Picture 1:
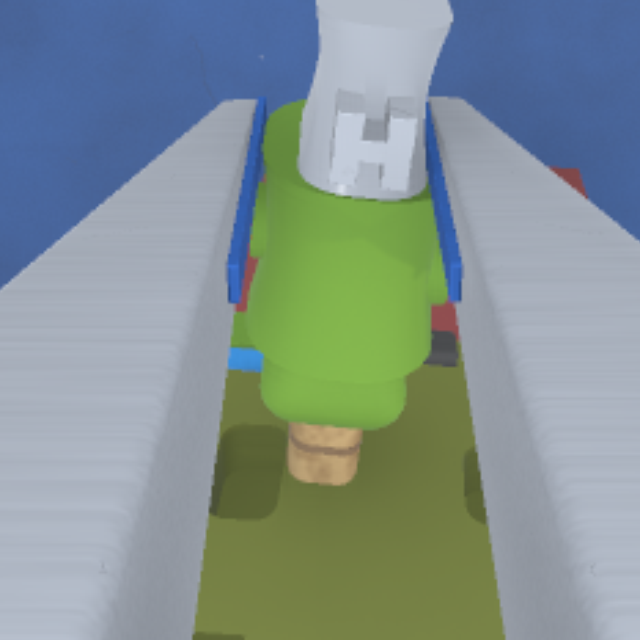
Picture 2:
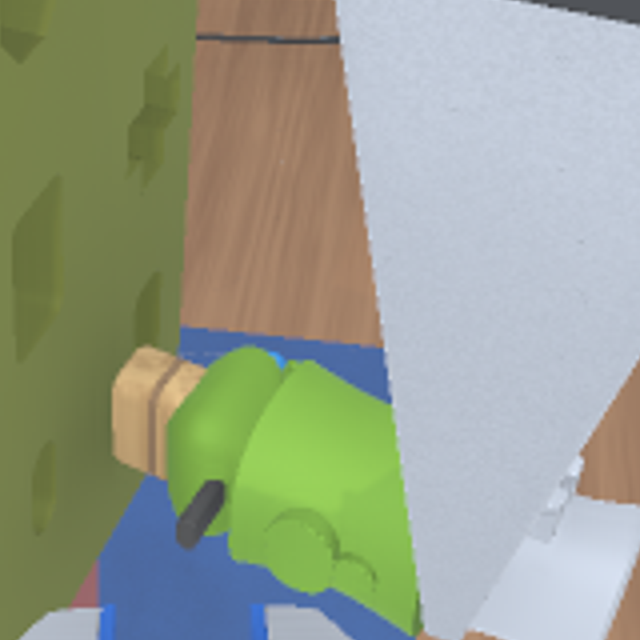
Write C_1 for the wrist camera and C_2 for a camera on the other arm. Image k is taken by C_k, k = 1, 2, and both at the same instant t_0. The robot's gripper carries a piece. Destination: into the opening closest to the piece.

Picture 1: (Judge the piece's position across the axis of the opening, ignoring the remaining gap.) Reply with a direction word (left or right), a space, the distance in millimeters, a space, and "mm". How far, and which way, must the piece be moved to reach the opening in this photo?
left 11.2 mm
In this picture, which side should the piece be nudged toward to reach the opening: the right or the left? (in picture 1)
It should be nudged toward the left.
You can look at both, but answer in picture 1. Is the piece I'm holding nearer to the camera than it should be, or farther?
It's farther than it should be.
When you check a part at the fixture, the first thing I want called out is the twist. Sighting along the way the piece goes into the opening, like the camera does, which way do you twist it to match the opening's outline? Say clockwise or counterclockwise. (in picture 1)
clockwise
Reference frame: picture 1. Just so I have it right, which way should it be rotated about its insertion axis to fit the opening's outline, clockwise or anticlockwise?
Clockwise
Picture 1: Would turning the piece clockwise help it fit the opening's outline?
Yes.
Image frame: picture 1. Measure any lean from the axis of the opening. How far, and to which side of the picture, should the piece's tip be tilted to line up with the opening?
7° to the right
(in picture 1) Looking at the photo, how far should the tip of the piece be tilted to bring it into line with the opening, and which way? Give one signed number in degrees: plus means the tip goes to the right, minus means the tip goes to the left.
7°
